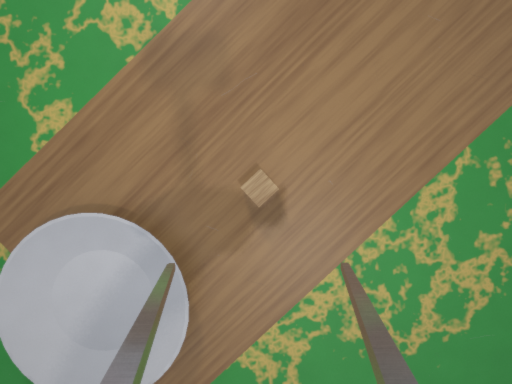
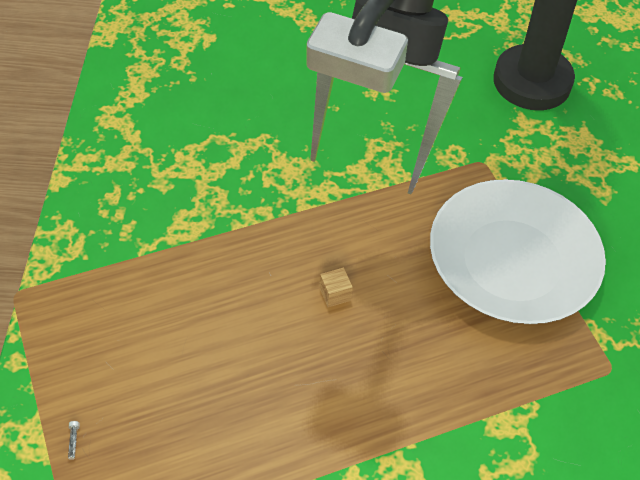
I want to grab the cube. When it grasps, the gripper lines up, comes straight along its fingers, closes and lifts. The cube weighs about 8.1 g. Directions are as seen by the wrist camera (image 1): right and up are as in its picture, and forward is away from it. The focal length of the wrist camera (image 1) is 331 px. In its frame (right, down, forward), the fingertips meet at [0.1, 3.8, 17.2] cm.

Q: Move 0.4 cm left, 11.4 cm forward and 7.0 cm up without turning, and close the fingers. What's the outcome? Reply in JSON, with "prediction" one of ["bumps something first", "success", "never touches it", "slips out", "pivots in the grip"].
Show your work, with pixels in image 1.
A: Open fingertips: [202, 155] and [302, 154]
Their height above the table: 2.2 cm
Way in: clear.
Between the pads: nothing. They close 0.8 cm to the side of it.
Answer: {"prediction": "never touches it"}
